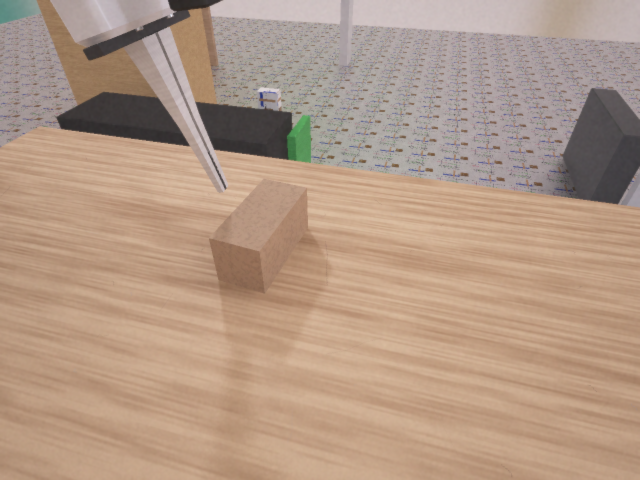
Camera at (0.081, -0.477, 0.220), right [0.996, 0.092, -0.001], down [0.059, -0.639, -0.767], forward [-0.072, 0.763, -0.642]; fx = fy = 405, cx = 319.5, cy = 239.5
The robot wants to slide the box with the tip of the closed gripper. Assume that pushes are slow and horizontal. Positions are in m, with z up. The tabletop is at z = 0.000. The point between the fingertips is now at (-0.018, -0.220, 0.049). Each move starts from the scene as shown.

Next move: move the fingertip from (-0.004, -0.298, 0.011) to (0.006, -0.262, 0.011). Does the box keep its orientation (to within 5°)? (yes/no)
yes

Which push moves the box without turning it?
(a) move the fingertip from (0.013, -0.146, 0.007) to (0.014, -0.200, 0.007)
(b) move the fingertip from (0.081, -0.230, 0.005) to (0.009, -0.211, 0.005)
(a)

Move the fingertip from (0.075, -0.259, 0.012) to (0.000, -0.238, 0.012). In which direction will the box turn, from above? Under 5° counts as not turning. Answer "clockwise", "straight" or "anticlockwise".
clockwise

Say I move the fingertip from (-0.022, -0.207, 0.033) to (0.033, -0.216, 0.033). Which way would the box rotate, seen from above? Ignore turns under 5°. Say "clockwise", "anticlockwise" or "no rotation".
clockwise

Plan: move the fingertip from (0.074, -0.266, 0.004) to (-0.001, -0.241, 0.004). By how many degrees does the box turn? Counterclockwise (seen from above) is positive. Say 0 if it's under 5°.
-46

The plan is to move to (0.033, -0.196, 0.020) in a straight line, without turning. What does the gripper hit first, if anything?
The box

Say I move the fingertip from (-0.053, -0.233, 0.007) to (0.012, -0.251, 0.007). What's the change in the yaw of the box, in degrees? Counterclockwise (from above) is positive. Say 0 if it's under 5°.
25

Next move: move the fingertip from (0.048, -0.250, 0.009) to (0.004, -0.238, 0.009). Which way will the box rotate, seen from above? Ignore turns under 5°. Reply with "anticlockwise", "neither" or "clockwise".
clockwise

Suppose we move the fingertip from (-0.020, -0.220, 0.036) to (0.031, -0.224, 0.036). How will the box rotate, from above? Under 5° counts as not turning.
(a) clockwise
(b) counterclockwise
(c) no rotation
a

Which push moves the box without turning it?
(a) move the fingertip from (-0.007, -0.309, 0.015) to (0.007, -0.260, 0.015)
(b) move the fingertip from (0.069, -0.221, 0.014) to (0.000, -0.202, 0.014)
(a)

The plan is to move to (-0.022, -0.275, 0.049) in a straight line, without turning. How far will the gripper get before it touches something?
All the way

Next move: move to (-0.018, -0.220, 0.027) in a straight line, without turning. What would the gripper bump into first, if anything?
Nothing
